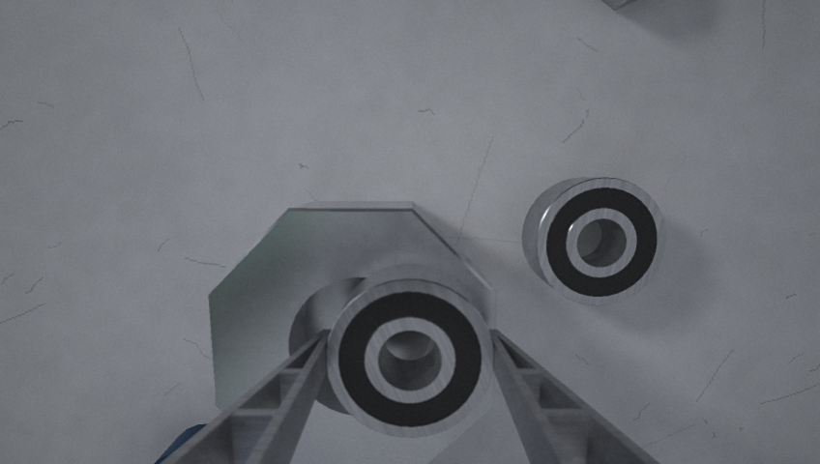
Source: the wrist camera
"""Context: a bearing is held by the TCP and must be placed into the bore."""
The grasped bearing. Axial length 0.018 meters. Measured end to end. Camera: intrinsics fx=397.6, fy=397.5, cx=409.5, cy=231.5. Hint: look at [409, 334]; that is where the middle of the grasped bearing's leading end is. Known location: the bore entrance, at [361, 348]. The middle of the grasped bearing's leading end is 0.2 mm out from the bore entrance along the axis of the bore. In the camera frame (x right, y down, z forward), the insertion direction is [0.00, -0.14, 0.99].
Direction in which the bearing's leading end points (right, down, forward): [0.00, -0.14, 0.99]

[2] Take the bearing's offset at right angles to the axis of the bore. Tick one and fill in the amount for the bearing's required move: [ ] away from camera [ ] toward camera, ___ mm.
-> Away from camera, 6.9 mm

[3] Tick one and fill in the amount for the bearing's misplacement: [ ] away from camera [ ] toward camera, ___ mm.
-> Toward camera, 6.9 mm
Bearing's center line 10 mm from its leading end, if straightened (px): [409, 348]
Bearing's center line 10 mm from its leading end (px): [409, 348]
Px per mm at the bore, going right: 3.2
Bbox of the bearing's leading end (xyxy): [337, 263, 482, 401]
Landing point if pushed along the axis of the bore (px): [409, 334]
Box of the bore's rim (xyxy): [288, 277, 435, 416]
